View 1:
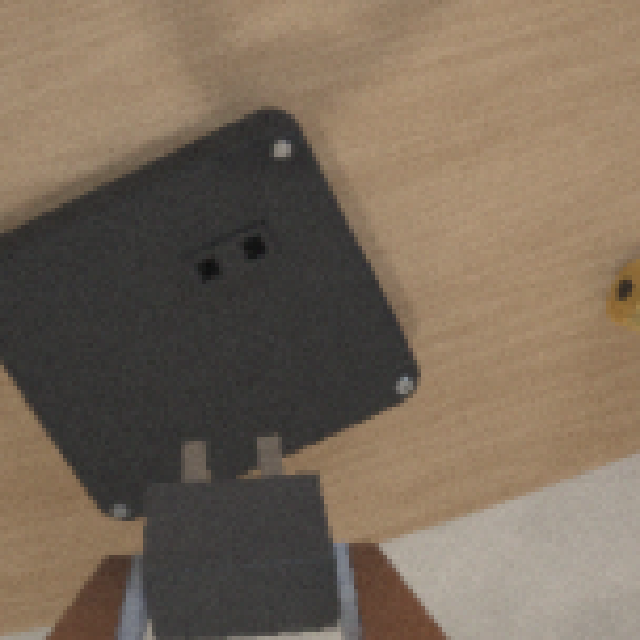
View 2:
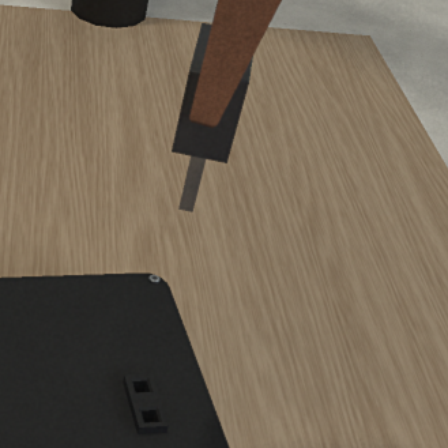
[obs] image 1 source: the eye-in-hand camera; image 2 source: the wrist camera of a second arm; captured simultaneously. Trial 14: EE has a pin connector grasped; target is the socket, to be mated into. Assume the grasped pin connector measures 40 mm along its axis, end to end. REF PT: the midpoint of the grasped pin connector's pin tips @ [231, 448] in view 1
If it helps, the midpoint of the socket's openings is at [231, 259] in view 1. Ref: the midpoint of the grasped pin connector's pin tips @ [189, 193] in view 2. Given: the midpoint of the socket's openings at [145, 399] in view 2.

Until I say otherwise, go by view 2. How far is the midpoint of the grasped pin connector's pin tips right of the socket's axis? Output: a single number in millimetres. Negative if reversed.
-2.2
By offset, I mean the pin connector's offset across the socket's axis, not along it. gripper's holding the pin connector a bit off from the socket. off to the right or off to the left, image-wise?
to the left
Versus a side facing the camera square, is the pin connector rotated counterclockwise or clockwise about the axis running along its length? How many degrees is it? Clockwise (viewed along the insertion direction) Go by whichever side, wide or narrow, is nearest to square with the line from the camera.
counterclockwise, 1°
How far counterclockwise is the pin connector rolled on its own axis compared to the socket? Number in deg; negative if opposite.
-23
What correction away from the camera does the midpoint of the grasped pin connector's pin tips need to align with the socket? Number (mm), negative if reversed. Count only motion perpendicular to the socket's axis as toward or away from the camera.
-2.5
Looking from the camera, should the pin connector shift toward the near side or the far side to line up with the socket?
Near side
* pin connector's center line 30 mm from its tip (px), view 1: [239, 558]
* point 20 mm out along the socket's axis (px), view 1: [233, 294]
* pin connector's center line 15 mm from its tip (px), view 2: [201, 143]
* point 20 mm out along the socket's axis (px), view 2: [157, 356]
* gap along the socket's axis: 77.8 mm
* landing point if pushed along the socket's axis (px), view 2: [140, 392]
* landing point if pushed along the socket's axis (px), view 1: [220, 269]
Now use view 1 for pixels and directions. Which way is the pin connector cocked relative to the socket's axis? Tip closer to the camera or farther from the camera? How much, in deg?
0°
